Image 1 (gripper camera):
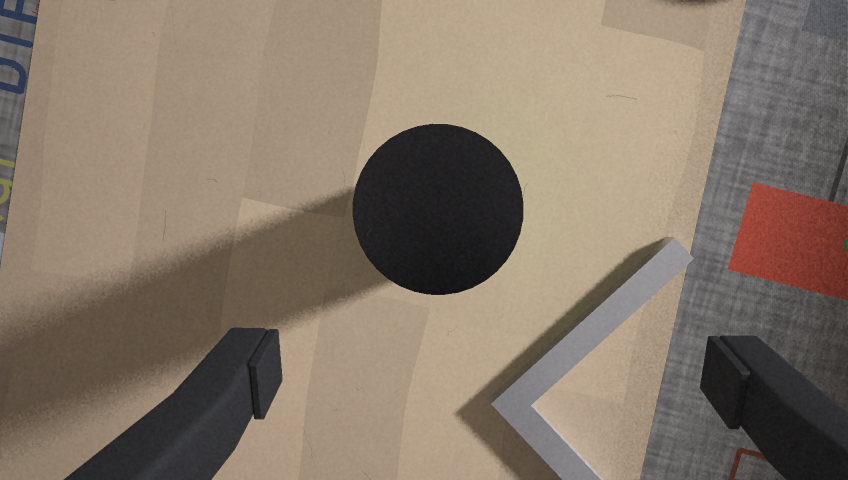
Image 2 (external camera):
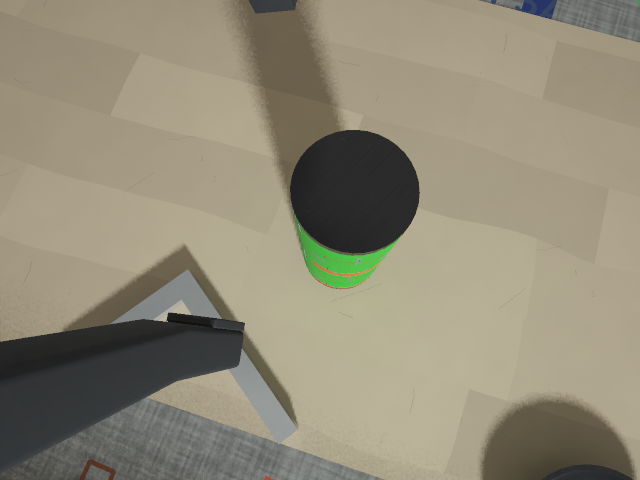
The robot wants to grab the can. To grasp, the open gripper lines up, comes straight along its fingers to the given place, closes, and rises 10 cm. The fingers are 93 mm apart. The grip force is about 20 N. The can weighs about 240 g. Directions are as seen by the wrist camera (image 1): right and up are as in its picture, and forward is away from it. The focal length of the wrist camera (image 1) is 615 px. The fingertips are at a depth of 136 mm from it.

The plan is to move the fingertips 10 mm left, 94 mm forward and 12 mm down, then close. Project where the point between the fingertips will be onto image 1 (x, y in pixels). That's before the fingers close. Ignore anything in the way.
(434, 341)

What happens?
The fingers miss it, and close on air.

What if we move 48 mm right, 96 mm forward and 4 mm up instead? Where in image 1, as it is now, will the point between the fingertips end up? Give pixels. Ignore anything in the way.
(589, 299)

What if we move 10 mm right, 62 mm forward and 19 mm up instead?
(500, 262)

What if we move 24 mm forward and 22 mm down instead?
(479, 426)

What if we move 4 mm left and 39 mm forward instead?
(459, 331)

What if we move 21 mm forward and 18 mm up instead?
(480, 270)

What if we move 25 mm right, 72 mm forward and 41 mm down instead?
(539, 437)

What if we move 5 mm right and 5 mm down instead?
(509, 380)
